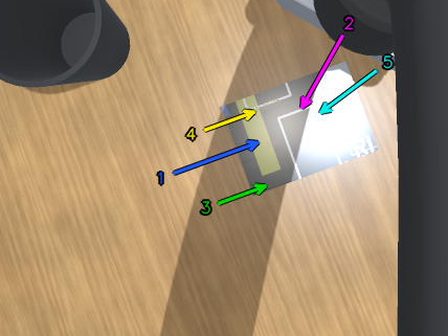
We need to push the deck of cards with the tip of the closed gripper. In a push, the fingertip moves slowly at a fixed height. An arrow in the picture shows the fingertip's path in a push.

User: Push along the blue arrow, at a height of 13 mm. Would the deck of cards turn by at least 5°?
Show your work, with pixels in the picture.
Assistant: The push goes from (174, 172) to (257, 142).
In the picture, it goes mostly right.
The center of mass is at (299, 128).
The push's line passes through the center of mass.
Pushing right, through the center of mass, slides it with almost no turn.
Answer: No
